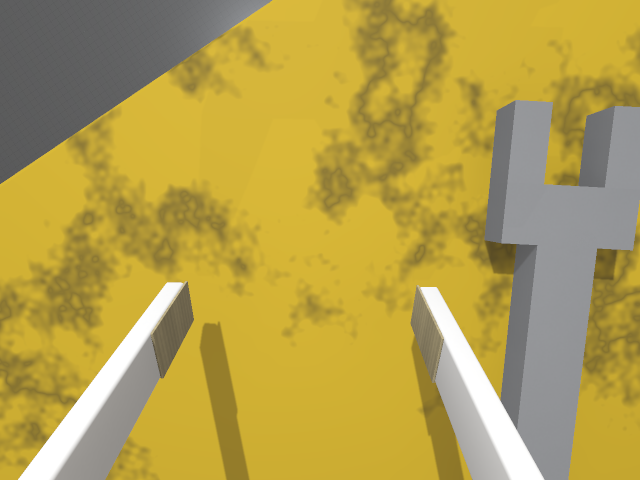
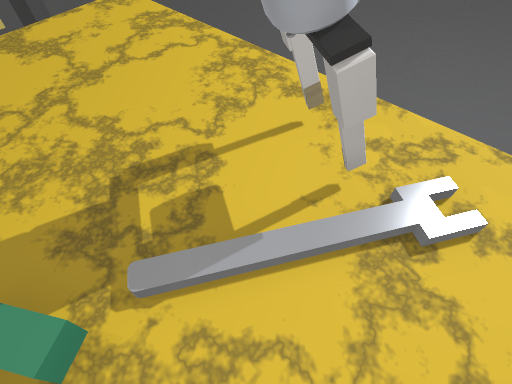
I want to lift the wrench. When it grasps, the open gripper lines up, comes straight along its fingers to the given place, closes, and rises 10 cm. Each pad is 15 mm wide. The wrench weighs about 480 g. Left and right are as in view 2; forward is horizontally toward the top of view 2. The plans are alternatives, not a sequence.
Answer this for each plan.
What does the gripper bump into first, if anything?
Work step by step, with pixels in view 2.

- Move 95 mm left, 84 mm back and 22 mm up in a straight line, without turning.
Path of the gripper's tip: [333, 132] to [208, 197]
Height above the table: 15 mm to 37 mm
Nothing is in the way.
Answer: Nothing

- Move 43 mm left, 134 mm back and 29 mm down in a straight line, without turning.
Path of the gripper's tip: [333, 132] to [290, 307]
Height above the table: 15 mm to -14 mm
After 40 mm, a finger hits the wrench at [338, 215].
Answer: The wrench

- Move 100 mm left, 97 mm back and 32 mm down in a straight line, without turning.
Path of the gripper's tip: [333, 132] to [207, 256]
Height above the table: 15 mm to -17 mm
After 57 mm, a finger hits the table at [295, 217].
Answer: The table
